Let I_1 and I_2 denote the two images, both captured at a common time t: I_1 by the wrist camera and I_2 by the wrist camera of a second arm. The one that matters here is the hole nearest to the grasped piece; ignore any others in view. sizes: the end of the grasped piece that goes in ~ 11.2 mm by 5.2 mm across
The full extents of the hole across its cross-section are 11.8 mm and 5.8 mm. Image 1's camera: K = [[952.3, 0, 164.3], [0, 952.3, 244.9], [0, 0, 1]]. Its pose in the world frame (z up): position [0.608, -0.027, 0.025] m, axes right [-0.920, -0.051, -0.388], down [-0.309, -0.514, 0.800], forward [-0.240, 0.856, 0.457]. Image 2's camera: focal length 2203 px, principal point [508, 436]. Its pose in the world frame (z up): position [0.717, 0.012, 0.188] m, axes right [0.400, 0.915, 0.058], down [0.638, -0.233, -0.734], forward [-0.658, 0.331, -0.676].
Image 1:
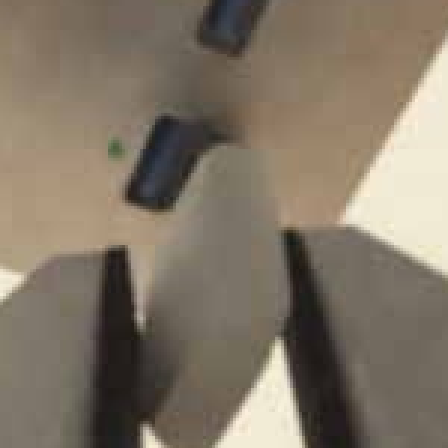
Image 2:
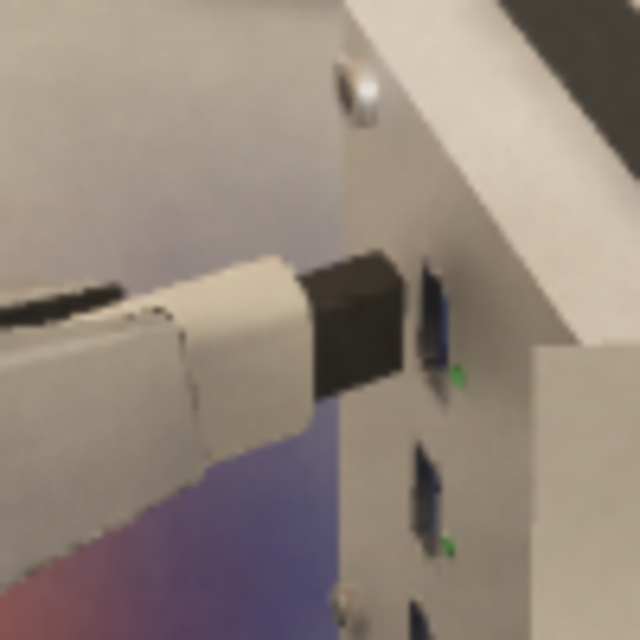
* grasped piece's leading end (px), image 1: [209, 181]
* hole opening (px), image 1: [162, 165]
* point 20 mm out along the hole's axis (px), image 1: [173, 259]
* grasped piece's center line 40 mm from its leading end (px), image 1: [209, 395]
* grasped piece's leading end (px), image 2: [391, 311]
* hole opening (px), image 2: [434, 334]
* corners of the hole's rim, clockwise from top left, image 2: [424, 259], [450, 300], [444, 407], [419, 366]
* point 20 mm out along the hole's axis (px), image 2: [209, 387]
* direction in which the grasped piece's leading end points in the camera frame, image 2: [0.87, -0.32, 0.39]
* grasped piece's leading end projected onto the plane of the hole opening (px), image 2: [411, 306]
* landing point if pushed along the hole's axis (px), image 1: [208, 173]
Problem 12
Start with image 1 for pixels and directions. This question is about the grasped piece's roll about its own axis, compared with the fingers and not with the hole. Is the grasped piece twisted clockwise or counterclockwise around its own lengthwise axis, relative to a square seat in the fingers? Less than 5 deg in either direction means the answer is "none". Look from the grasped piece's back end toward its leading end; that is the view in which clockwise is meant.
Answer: clockwise
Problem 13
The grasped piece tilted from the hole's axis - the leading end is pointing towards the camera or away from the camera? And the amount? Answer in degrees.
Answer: away, 4.3 deg
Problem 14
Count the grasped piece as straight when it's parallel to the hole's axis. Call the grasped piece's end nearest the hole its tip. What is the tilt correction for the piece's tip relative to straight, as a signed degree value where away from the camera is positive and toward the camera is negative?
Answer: -4.3°
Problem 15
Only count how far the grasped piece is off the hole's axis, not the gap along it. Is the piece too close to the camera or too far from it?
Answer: Too far
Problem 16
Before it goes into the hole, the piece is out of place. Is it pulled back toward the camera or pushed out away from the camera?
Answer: Pushed out
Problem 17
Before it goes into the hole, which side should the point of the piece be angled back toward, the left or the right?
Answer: It should be angled back toward the left.
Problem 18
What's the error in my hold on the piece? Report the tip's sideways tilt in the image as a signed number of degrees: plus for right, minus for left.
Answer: 4.8°
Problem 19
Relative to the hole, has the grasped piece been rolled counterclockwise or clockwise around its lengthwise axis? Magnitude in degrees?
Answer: clockwise, 2.6 deg
